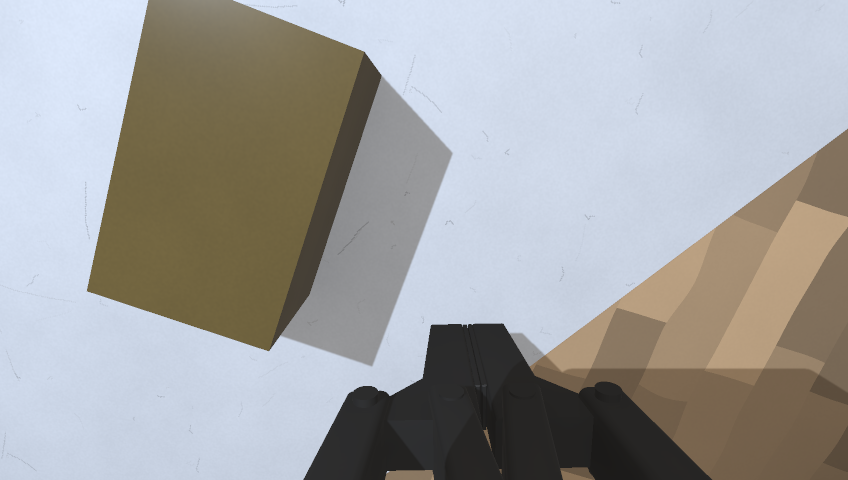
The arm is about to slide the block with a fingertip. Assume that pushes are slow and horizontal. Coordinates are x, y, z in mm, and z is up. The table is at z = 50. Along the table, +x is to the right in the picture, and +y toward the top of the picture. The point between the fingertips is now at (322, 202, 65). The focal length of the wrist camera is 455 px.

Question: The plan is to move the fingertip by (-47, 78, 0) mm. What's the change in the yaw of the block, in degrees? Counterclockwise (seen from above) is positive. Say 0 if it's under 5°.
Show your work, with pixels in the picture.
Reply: The push goes from (467, 341) to (258, 13).
In the picture, it goes mostly up.
The center of mass is at (250, 171). Projected to the push's height, it's at (254, 170).
The push's line passes right of the center of mass.
Pushing up, right of the center of mass, turns it counterclockwise.
Answer: 42
